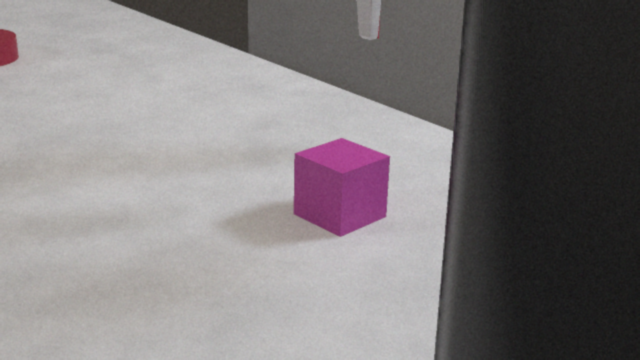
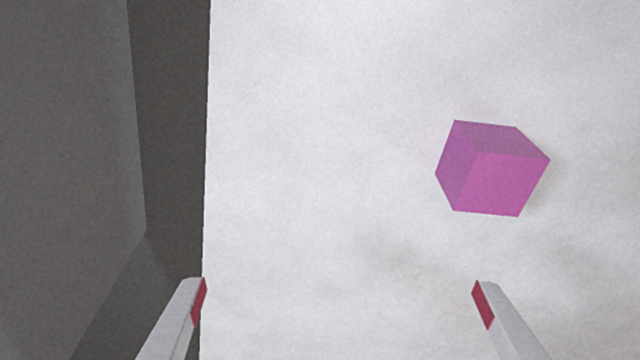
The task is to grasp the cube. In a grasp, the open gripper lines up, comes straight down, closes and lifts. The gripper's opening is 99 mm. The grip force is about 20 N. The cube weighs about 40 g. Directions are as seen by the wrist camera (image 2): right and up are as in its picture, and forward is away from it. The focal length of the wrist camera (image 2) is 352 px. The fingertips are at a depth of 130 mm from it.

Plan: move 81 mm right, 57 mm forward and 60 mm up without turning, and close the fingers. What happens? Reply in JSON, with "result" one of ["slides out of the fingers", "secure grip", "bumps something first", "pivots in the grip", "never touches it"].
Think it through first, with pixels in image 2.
Open fingertips: [393, 138] and [578, 142]
Their height above the table: 10 mm
Way in: clear.
The fingers overlap it by 25 mm from their tips.
Width at the pads: 35 mm
Once gripped, the pads press on it head-on.
Weight: about 40 g
Center of mass: [485, 167], 13 mm horizontally from the middle of where it's gripped
The pads can hold that.
Answer: {"result": "secure grip"}

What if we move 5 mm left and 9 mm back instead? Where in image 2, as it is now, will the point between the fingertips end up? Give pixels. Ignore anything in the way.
[328, 293]

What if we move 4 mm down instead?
[340, 294]

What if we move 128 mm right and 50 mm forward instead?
[583, 255]

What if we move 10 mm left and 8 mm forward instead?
[313, 278]
